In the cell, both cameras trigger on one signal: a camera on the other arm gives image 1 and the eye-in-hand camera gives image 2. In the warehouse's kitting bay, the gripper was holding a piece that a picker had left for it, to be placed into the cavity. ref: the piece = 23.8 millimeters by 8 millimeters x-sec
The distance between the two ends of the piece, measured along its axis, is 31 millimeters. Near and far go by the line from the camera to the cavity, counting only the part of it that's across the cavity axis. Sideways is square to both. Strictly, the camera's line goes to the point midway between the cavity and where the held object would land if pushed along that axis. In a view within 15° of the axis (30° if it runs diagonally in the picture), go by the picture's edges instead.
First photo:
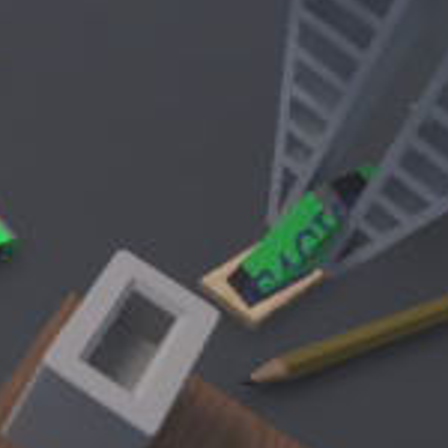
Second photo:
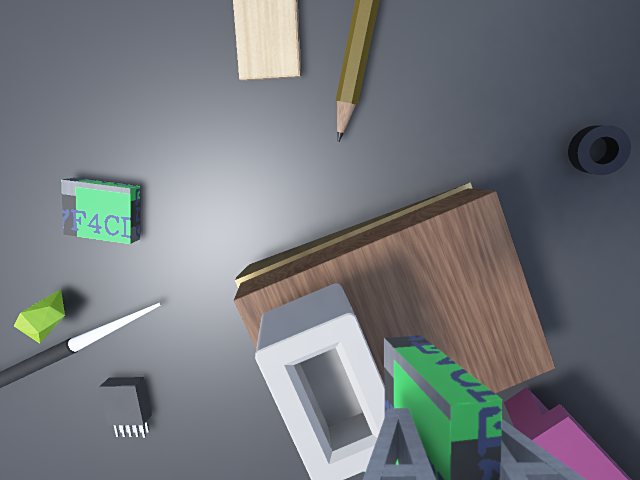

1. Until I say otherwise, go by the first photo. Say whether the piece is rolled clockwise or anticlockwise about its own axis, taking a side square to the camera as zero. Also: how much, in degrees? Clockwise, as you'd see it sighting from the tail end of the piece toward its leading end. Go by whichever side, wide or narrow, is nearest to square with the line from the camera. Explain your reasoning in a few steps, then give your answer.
Across its leading end, its midline runs from (256, 263) to (280, 291)
Square to the camera, that would run from (254, 264) to (282, 290)
So it's rolled about 11° clockwise
Answer: clockwise, 11°
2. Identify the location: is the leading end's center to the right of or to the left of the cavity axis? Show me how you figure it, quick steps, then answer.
Leading end at (268, 277), cavity at (136, 334)
Gap along the axis ≈ 26.7 mm
Pushed straight in, it lands at (217, 346)
Its miss has a component of 72.3 px to the right
Scale that way ≈ 4.45 px/mm
Offset = 72.3 / 4.45 = 16.2 mm
Answer: right
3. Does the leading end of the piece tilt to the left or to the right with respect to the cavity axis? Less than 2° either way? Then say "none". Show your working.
Leading end at (268, 277)
30 mm back along its center line: (351, 194)
If it were straight, that would be at (336, 187)
The difference has a component of 16.3 px to the right
At about 5.24 px/mm, that's 16.3 / 5.24 = 3.1 mm
Its tail end leans asin(3.1 / 30) = 6° that way, so its leading end points to the left
Answer: left
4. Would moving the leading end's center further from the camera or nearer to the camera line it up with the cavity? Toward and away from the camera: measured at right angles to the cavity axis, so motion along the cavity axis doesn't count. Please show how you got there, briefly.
The first photo: leading end at (268, 277), cavity at (136, 334)
The second photo: leading end at (402, 391), cavity at (334, 404)
Let g be the gap along the axis, d the offset away from the first photo's camera, and s the offset to the right in the first photo
s ≈ 16.2 mm
In the first photo it looks 26.8 mm out along the axis: 0.69 g + 0.73 d - 0.03 s = 26.8
In the second photo it looks 0.5 mm out along the axis: 0.49 g - 0.86 d - 0.11 s = 0.5
Solving: g = 26.4 mm, d = 12.4 mm
Answer: nearer
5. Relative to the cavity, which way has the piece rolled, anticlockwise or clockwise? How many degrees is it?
clockwise, 21°
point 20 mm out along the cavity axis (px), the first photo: (170, 282)
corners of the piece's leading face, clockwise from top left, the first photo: (224, 279), (287, 248), (311, 275), (248, 309)
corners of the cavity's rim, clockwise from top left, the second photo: (293, 368), (336, 350), (374, 438), (333, 456)
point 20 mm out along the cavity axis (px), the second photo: (344, 448)
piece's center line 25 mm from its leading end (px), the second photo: (456, 458)
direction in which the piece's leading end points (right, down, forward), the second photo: [-0.16, -0.09, 0.98]
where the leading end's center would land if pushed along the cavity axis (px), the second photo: (377, 343)
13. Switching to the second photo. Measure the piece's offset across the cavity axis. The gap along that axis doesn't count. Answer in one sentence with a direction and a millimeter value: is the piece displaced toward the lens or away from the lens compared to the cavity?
It is displaced 12.5 mm toward the lens.
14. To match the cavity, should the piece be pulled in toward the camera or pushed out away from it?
Pushed out
